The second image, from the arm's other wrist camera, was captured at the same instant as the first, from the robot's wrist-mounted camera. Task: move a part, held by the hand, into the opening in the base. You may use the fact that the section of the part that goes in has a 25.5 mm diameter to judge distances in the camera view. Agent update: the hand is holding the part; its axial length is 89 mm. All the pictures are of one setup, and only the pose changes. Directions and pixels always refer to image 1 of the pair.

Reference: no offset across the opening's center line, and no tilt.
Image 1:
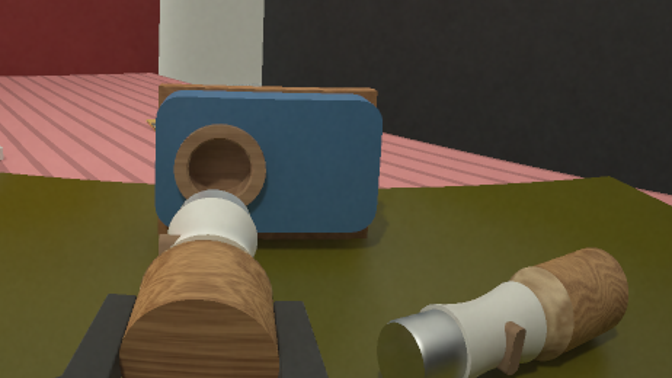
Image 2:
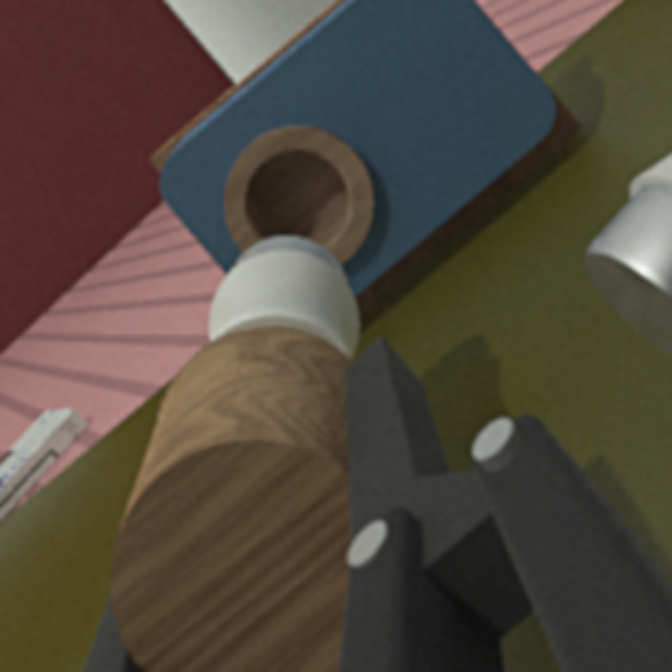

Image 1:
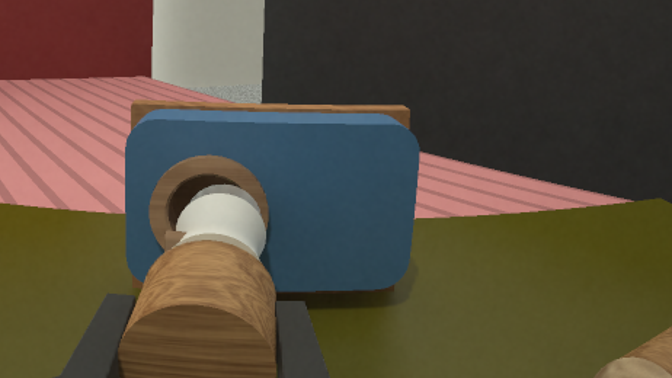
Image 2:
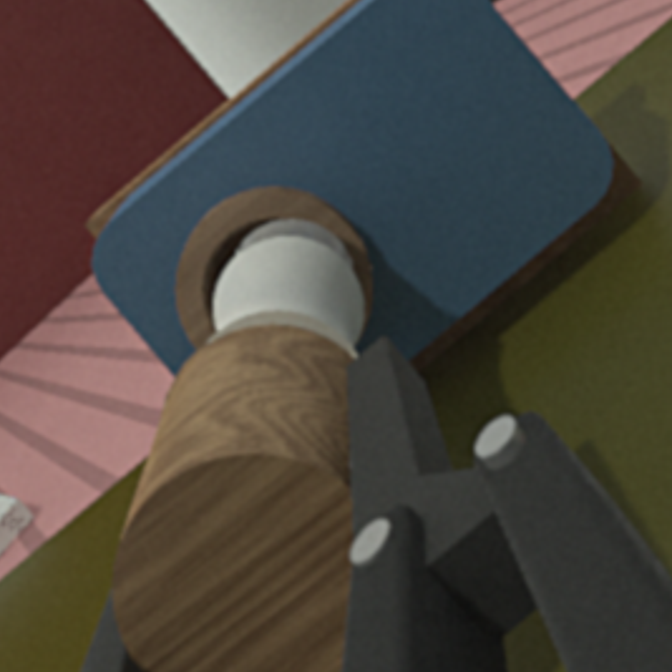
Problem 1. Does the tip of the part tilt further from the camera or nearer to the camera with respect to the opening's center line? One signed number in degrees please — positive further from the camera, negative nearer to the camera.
-2

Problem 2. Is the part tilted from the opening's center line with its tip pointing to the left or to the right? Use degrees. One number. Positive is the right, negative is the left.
+2
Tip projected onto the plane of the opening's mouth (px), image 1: (223, 215)

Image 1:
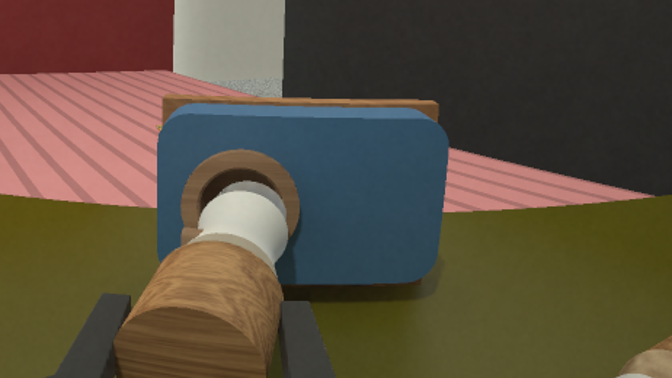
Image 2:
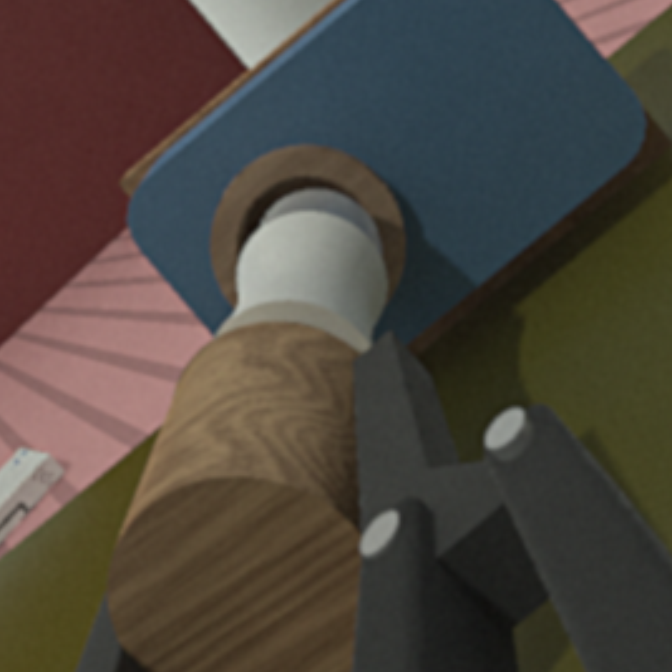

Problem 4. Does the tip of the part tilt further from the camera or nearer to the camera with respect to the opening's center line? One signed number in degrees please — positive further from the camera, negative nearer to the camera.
-3

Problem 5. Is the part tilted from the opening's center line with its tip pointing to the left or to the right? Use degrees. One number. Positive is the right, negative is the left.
+8
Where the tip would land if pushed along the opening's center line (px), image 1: (249, 209)

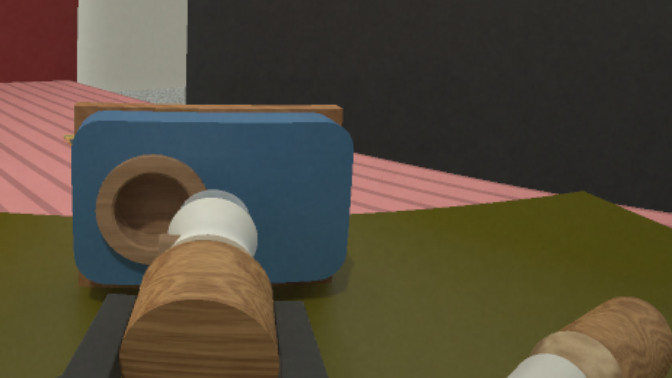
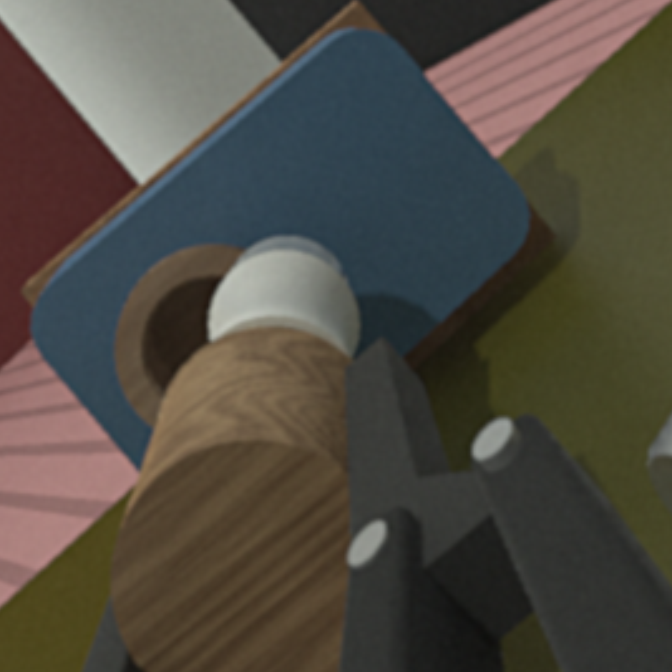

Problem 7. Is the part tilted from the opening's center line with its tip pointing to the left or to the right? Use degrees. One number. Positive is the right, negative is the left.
+7
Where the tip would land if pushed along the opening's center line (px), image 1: (211, 213)

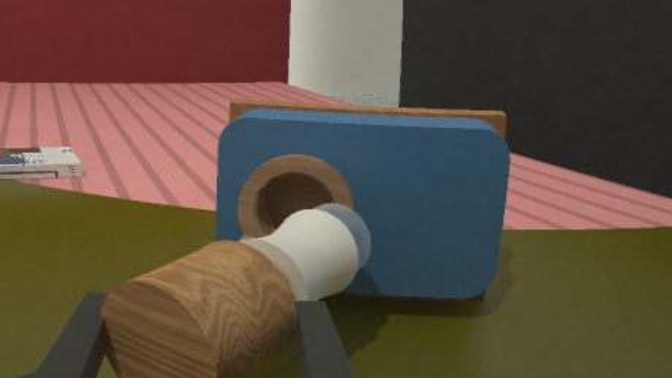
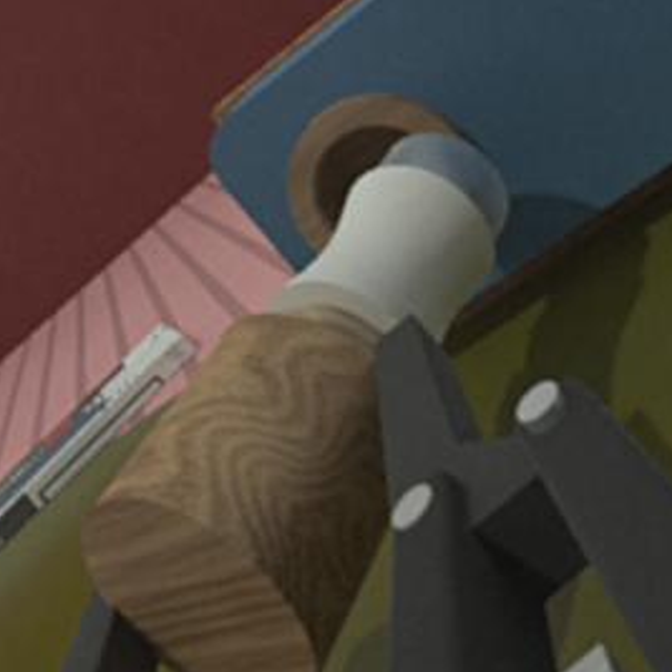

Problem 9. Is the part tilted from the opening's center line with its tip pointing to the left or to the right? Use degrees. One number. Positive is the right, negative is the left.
+20
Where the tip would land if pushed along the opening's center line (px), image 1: (339, 226)
